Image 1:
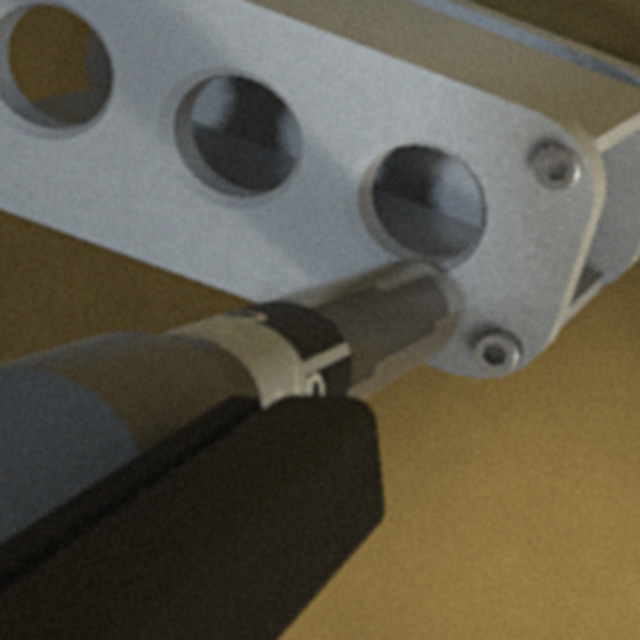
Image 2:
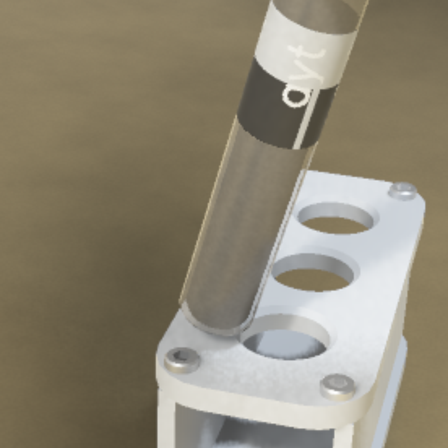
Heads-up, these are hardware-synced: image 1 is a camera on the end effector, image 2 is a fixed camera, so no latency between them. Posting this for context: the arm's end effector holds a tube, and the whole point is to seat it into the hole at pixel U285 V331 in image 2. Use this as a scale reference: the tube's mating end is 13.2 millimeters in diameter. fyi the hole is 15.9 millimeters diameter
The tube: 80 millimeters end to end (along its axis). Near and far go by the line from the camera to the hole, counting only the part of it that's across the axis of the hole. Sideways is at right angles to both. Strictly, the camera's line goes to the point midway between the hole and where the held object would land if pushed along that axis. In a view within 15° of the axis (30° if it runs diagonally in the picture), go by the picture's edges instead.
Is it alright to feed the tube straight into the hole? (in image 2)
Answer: No. Swing the tube's rear end 13 deg left and 9 deg to the far side, pivoting on its tip. Move the tube 12.4 mm right and 1.5 mm to the far side. Then push it straight in.
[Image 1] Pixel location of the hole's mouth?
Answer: [415, 207]
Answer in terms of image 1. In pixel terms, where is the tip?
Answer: [405, 311]
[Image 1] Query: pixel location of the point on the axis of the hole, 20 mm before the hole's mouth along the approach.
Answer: [327, 254]
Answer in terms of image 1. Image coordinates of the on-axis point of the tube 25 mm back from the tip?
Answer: [332, 345]
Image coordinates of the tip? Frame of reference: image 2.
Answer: [215, 312]
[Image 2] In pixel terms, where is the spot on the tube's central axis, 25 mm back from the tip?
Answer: [253, 198]
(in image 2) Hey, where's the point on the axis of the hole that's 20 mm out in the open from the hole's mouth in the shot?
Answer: [292, 229]
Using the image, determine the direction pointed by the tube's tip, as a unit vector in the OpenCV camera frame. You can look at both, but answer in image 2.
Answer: [-0.27, 0.73, 0.62]
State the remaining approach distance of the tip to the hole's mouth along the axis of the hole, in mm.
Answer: 4.0 mm
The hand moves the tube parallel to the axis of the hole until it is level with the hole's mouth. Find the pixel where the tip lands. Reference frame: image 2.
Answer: [214, 332]
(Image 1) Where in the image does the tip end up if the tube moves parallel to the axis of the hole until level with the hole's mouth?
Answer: [421, 301]
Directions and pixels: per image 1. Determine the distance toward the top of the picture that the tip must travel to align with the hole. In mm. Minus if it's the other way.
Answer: 10.4
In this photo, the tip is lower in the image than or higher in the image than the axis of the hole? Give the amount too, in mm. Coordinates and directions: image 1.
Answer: 10.4 mm lower
